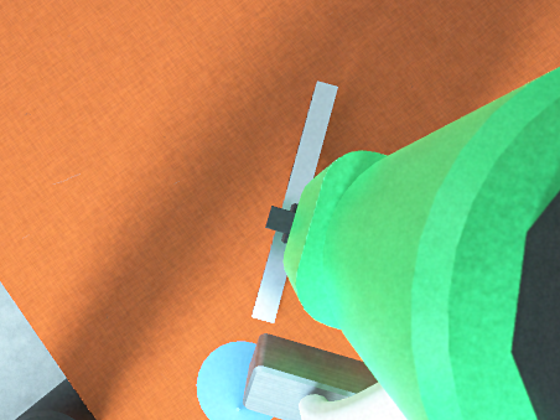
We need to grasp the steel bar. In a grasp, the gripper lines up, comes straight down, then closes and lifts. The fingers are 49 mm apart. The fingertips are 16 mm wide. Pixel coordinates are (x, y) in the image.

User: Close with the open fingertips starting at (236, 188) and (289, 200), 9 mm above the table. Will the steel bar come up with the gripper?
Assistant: No
